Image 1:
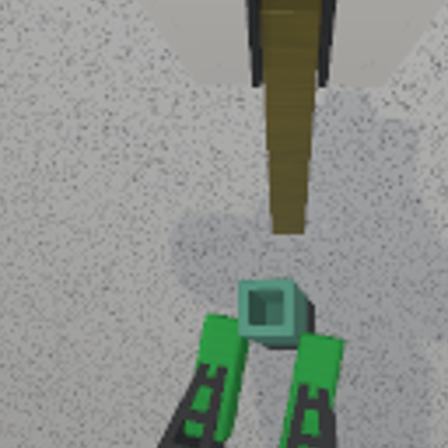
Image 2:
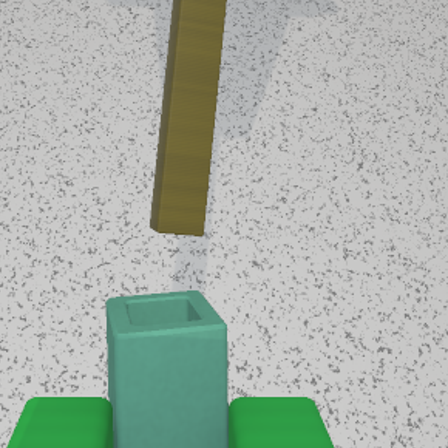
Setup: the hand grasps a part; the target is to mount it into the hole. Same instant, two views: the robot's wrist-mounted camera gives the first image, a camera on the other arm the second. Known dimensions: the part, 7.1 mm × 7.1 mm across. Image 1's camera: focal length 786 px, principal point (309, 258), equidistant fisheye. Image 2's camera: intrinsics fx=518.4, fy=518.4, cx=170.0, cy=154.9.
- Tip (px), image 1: (288, 219)
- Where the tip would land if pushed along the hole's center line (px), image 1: (291, 224)
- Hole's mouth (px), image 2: (162, 309)
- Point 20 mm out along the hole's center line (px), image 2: (158, 136)
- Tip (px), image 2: (175, 232)
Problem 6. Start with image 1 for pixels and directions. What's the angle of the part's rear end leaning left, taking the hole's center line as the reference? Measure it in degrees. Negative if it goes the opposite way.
-8
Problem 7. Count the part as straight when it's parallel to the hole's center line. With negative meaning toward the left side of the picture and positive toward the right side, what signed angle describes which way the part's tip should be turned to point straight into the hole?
+8°
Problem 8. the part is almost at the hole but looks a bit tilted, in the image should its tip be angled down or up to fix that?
its tip should be angled up.
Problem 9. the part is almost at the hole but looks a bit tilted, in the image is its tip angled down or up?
its tip is angled down.
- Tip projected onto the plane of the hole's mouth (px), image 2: (176, 264)
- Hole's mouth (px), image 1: (265, 307)
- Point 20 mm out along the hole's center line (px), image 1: (248, 293)
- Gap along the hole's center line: 5 mm
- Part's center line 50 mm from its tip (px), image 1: (289, 113)
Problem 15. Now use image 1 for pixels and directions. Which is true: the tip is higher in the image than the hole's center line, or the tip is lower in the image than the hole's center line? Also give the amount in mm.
Higher, 18 mm
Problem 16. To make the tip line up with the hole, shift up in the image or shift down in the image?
Down
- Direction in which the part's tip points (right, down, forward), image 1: [-0.03, 0.28, 0.96]
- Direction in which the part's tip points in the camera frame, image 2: [-0.10, 0.99, -0.05]
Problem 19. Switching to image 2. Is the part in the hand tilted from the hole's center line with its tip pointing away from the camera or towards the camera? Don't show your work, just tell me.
Towards
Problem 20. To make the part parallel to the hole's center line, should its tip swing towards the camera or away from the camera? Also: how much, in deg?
Away, 7 deg
